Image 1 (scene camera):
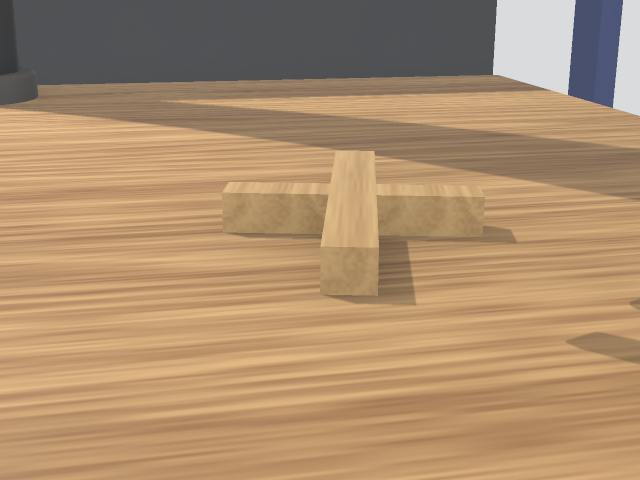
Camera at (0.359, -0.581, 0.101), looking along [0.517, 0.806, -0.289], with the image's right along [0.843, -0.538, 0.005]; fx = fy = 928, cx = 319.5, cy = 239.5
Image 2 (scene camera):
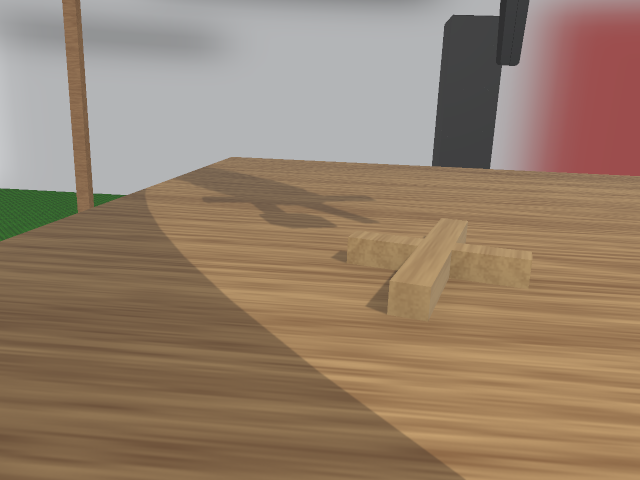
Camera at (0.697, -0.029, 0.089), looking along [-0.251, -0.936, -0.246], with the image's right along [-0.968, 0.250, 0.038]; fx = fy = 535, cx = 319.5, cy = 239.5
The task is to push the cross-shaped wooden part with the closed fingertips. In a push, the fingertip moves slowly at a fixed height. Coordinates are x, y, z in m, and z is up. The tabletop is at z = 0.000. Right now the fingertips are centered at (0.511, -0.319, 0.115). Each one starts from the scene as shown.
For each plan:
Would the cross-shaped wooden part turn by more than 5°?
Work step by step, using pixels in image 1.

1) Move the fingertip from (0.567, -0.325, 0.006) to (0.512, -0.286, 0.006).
Center of mass: (352, 208)
Path: (421, 230) to (240, 226)
Looking along the push, its line passes 0.021 m left of the center of mass.
Pushing on the left turns it clockwise.
Answer: Yes.

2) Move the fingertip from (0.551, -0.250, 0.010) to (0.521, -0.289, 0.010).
Center of mass: (352, 208)
Path: (281, 184) to (264, 215)
Looking along the push, its line passes 0.032 m right of the center of mass.
Pushing on the right turns it counterclockwise.
Answer: Yes.

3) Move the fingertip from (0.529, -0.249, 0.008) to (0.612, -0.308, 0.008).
Center of mass: (352, 208)
Path: (232, 195) to (482, 199)
Looking along the push, its line passes 0.019 m left of the center of mass.
Pushing on the left turns it clockwise.
Answer: Yes.

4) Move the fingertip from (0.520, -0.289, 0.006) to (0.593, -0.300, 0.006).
Center of mass: (352, 208)
Path: (262, 224) to (433, 205)
Looking along the push, its line passes 0.003 m right of the center of mass.
The fingertip meets that side 64° from head-on, so it slides along it, and the force ends up right of the center of mass.
That turns it counterclockwise.
Answer: Yes.

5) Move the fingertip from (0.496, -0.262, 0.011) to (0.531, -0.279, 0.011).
Center of mass: (352, 208)
Path: (172, 204) to (274, 202)
The line of the push goes through the center of mass.
That leaves almost no lever to turn it.
Answer: No.

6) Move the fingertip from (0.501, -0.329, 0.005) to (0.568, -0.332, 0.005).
Center of mass: (352, 208)
Path: (269, 263) to (437, 236)
Looking along the push, its line passes 0.039 m right of the center of mass.
Pushing on the right turns it counterclockwise.
Answer: Yes.

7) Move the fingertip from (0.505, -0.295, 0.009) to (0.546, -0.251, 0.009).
Center of mass: (352, 208)
Path: (233, 226) to (271, 188)
Looking along the push, its line passes 0.038 m left of the center of mass.
Pushing on the left turns it clockwise.
Answer: Yes.

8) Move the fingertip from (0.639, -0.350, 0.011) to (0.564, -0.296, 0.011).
Center of mass: (352, 208)
Path: (608, 206) to (369, 202)
The line of the push goes through the center of mass.
That leaves almost no lever to turn it.
Answer: No.
